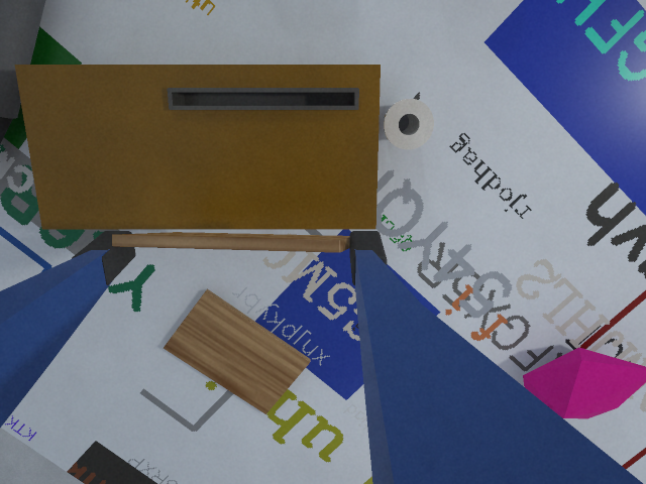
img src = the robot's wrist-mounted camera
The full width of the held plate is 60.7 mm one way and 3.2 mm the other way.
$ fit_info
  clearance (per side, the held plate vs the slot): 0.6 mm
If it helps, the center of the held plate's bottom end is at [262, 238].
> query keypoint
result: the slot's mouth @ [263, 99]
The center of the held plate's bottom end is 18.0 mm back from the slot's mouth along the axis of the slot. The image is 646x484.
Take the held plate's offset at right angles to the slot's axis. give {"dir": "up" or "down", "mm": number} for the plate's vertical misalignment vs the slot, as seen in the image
{"dir": "down", "mm": 44}
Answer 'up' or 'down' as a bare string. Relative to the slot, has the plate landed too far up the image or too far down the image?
down
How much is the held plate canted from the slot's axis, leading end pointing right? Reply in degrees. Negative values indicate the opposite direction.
9
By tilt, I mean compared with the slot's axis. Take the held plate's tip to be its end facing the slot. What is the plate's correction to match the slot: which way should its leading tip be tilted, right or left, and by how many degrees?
Left, 9 degrees
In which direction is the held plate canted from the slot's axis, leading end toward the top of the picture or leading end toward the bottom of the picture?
Down
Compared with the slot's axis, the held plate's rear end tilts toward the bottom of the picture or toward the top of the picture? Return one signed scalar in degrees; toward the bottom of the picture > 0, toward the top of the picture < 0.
-13
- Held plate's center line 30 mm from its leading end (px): [231, 242]
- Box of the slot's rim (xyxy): [171, 92, 354, 105]
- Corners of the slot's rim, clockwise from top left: [171, 92], [354, 92], [354, 105], [172, 105]
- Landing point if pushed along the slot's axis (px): [269, 225]
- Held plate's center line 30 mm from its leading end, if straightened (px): [248, 268]
